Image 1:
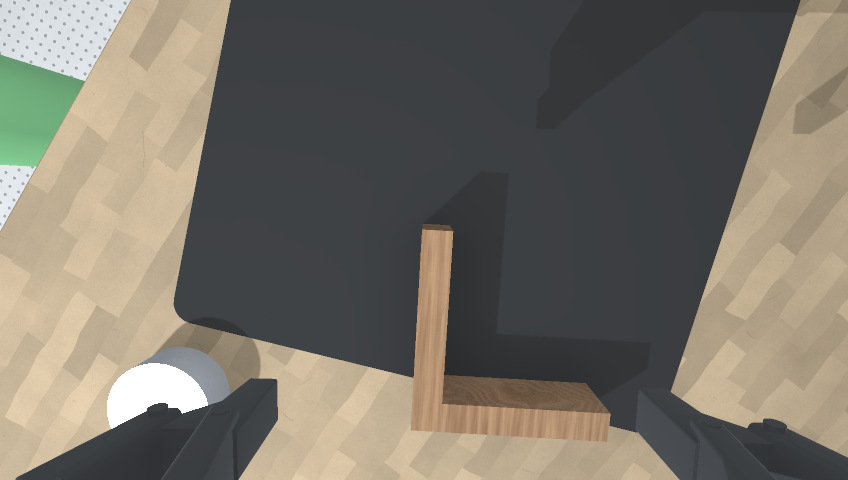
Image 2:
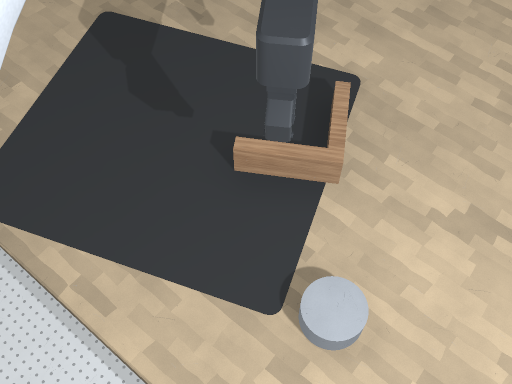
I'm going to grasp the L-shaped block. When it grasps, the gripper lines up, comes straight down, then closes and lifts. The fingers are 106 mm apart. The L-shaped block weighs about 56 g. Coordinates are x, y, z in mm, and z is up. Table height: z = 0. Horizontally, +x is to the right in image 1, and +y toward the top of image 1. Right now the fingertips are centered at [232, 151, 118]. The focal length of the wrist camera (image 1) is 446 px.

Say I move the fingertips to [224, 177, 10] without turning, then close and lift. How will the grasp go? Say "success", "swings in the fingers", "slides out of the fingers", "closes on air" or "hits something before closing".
success

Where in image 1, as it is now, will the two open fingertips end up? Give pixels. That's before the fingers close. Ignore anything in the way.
[329, 257] and [529, 262]

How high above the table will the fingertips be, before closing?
10 mm

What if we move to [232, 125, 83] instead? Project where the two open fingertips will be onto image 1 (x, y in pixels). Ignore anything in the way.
[309, 422] and [588, 429]

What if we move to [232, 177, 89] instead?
[302, 293] and [602, 301]

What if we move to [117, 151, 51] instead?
[70, 328] and [306, 333]

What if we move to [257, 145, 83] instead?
[376, 372] and [660, 379]

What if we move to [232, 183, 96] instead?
[296, 279] and [611, 287]

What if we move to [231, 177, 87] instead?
[299, 292] and [596, 299]

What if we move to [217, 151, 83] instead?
[268, 355] and [551, 362]

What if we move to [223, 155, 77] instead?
[288, 340] and [563, 347]
